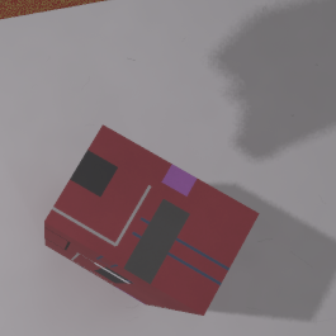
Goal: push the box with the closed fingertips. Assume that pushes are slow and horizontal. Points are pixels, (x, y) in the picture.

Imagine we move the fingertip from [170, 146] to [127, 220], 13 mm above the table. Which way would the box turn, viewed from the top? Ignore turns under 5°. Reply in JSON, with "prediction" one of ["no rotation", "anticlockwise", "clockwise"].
{"prediction": "no rotation"}
